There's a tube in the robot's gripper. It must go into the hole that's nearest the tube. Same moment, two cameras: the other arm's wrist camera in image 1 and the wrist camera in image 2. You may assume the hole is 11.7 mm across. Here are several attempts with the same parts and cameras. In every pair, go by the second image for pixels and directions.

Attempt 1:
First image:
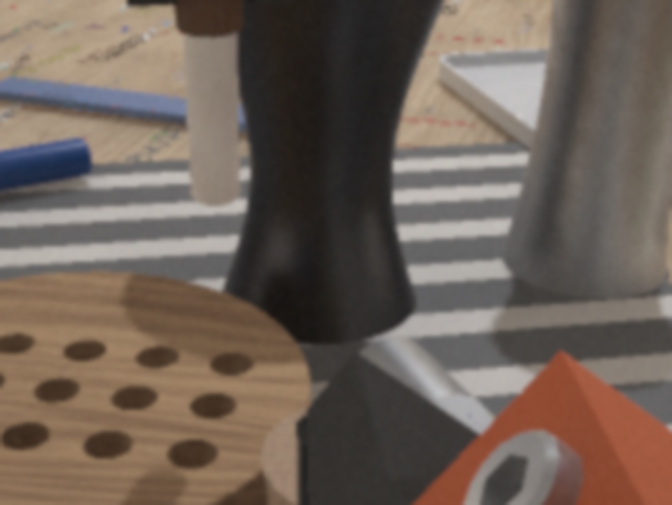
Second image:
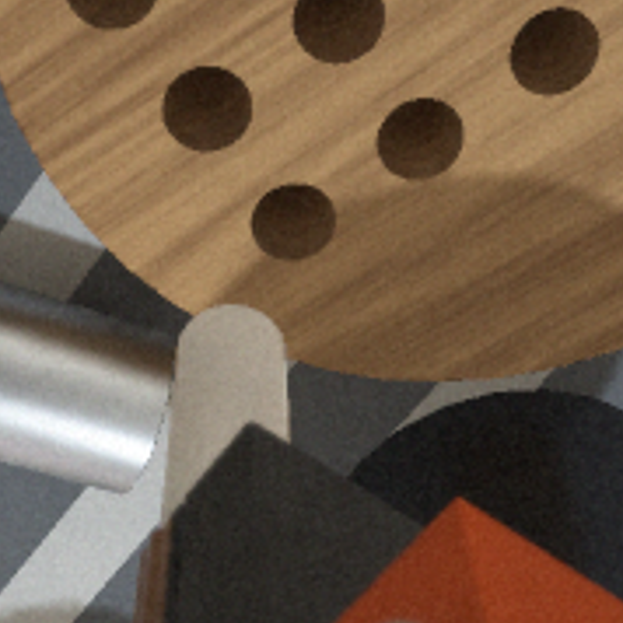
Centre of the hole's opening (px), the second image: (207,109)
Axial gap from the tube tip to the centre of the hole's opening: 53.5 mm

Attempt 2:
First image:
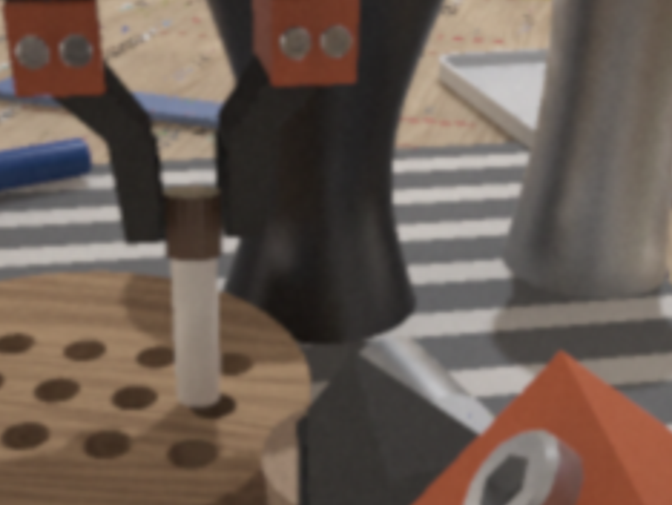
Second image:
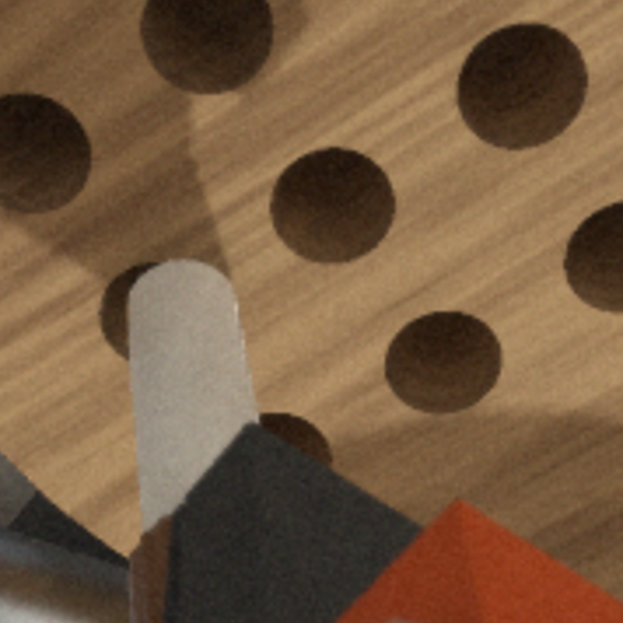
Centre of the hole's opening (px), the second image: (158,317)
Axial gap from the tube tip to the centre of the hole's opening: 2.2 mm

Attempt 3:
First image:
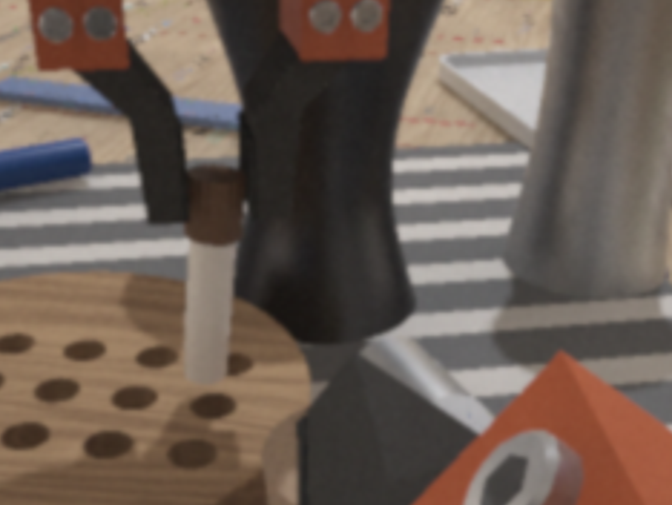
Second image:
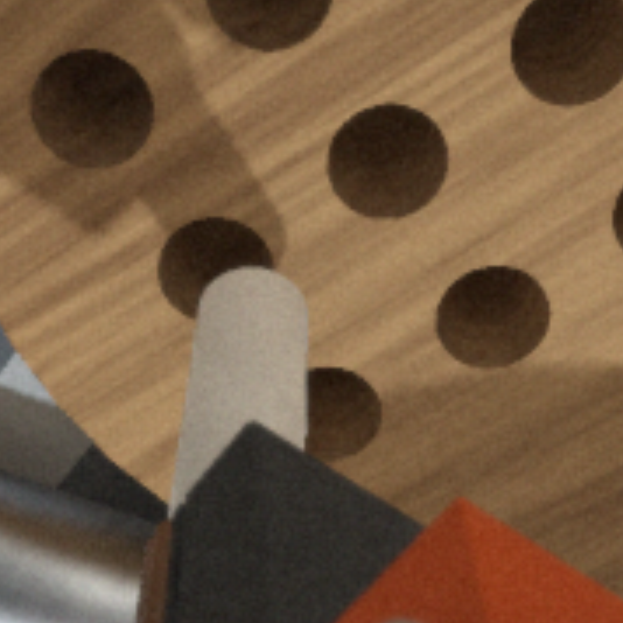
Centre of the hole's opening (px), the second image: (215,271)
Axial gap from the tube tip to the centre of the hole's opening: 6.9 mm
